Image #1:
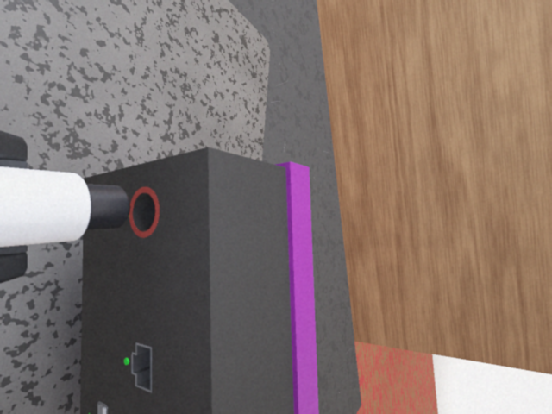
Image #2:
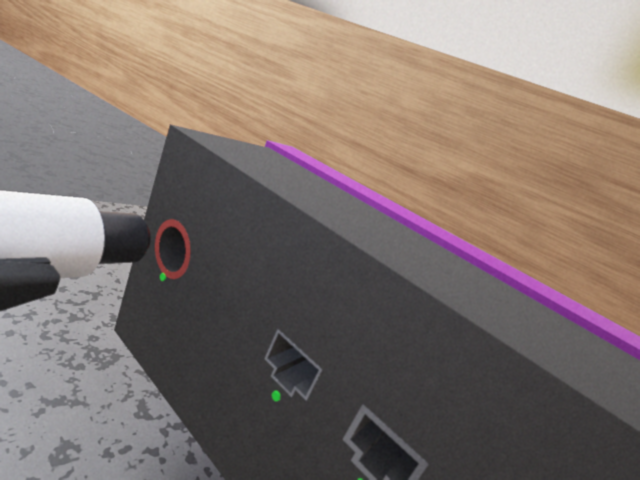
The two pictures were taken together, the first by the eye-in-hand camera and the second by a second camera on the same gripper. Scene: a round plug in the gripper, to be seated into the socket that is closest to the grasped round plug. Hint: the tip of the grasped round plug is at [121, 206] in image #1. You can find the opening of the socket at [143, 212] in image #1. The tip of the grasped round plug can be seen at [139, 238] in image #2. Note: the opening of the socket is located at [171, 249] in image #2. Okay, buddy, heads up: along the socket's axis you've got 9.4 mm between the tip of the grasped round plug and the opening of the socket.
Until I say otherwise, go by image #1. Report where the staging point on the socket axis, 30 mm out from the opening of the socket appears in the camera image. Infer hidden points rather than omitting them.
[33, 208]
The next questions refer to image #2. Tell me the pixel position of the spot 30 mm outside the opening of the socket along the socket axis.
[44, 257]
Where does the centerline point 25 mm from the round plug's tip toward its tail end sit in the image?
[22, 237]
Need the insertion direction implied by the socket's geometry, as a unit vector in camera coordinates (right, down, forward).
[0.58, -0.04, 0.82]
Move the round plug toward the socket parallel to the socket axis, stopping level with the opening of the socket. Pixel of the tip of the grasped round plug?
[173, 236]
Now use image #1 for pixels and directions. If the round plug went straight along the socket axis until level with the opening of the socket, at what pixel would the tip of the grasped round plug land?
[149, 208]
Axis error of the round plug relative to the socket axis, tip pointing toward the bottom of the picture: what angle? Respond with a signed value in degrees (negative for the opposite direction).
-3
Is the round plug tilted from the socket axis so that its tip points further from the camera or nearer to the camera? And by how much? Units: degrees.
Further, 4°
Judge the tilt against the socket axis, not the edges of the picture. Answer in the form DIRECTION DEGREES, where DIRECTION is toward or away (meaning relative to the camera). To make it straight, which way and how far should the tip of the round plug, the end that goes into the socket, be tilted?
toward 4
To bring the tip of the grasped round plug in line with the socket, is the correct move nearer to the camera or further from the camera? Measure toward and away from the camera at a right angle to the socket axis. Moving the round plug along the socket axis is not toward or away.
Further
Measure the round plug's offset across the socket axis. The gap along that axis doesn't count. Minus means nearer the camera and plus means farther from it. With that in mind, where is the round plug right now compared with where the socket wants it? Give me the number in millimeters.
-3.2 mm
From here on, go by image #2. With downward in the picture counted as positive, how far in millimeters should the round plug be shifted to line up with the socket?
+3.3 mm
